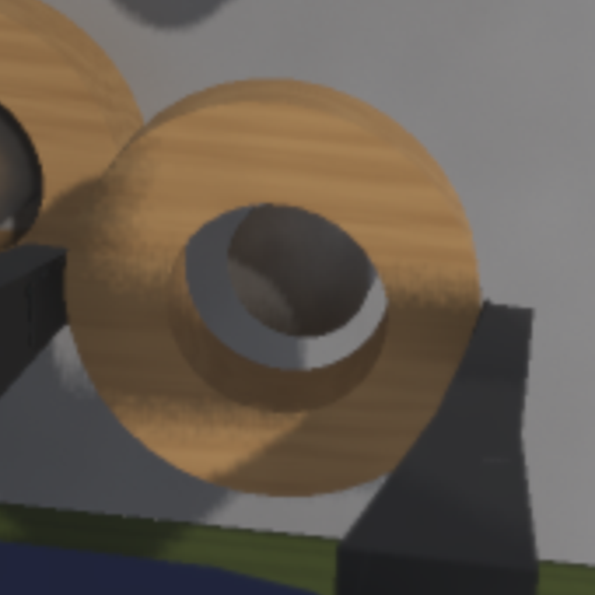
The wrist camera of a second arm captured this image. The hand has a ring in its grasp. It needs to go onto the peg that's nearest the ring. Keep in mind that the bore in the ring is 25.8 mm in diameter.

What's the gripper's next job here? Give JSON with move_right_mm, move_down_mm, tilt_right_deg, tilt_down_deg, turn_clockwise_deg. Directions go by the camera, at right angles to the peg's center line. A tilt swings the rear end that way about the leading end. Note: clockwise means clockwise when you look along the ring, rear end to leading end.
{"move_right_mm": -0.2, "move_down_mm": 1.5, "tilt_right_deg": -7, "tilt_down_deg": 0, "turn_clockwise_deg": 0}
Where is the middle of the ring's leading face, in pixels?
(288, 274)
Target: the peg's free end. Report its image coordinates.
(298, 269)
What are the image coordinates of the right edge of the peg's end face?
(369, 269)
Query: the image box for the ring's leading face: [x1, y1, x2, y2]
[91, 77, 477, 448]
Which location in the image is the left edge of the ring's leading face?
(94, 282)
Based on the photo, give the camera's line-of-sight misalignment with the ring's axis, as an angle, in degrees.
16.4 degrees
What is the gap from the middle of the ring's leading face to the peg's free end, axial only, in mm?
7.3 mm
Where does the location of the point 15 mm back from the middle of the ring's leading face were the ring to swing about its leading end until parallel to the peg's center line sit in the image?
(265, 308)
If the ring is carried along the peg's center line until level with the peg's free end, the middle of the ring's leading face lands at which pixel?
(299, 259)
